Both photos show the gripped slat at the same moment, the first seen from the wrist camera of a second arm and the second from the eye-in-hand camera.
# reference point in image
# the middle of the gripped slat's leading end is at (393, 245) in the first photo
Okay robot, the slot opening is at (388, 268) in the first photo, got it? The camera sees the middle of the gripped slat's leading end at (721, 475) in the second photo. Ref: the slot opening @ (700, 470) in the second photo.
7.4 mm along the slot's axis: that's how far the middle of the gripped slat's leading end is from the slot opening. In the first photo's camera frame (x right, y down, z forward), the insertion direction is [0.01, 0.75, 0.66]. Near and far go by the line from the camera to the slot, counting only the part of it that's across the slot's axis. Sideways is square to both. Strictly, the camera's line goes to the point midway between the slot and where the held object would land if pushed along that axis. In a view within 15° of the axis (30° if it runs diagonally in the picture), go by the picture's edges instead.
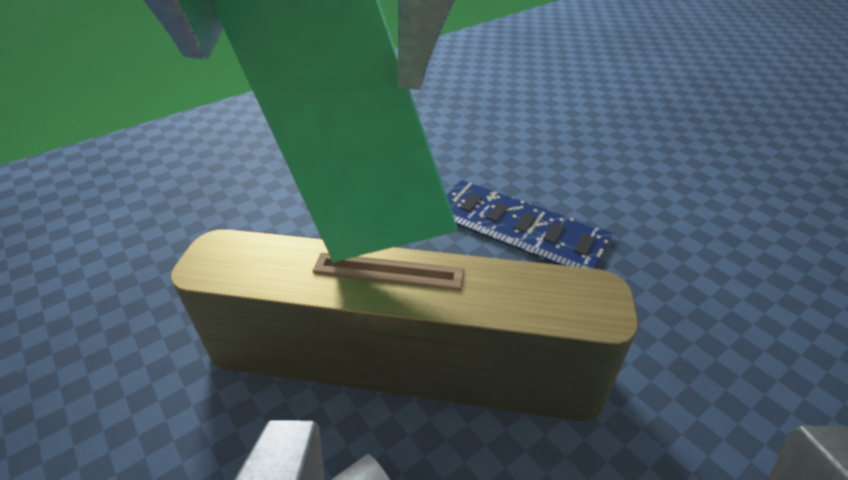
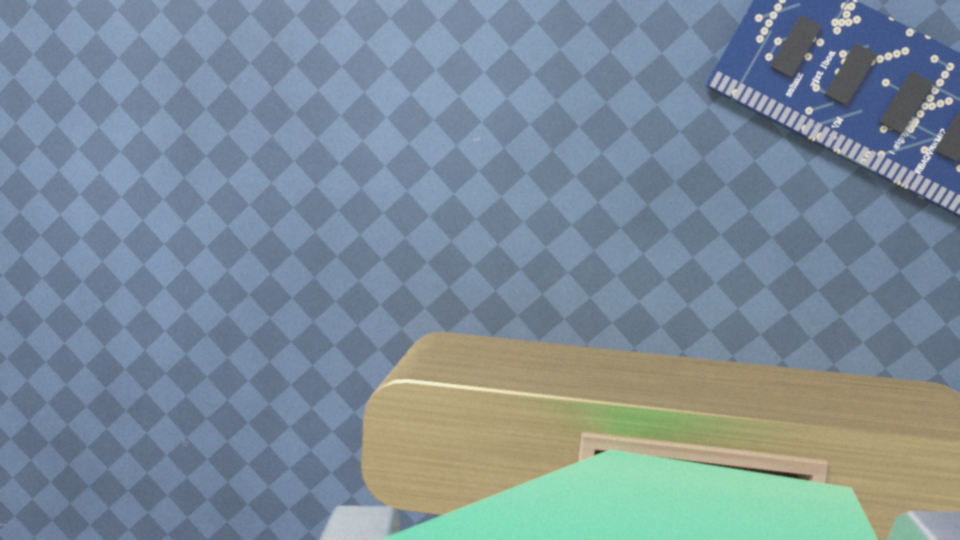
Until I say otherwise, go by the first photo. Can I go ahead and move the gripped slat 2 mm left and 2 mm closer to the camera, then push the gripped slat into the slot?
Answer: No. Tilt the gripped slat's tail end 16.7° right and 20.0° closer to the camera, pivoting on its tip. Roll it 3.5° clockwise, as seen from its tail end. Then make that move, and guide it straight in.
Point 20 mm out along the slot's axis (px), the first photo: (384, 219)
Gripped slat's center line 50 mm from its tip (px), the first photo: (327, 83)
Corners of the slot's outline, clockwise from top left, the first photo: (325, 258), (454, 272), (453, 280), (322, 265)
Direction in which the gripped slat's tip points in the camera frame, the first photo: [0.33, 0.87, 0.37]
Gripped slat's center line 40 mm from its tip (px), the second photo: (687, 519)
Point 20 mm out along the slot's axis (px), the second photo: (730, 525)
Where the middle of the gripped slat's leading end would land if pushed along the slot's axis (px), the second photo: (710, 457)
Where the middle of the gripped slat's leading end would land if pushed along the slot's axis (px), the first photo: (394, 263)

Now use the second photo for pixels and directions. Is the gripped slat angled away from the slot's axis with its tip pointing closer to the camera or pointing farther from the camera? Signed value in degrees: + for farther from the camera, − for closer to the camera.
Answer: 24.2

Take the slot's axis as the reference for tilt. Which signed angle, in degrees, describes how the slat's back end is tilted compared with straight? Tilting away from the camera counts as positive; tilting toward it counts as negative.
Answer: -24.2°

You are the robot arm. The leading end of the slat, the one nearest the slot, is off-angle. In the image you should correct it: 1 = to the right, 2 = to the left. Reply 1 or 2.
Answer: 2
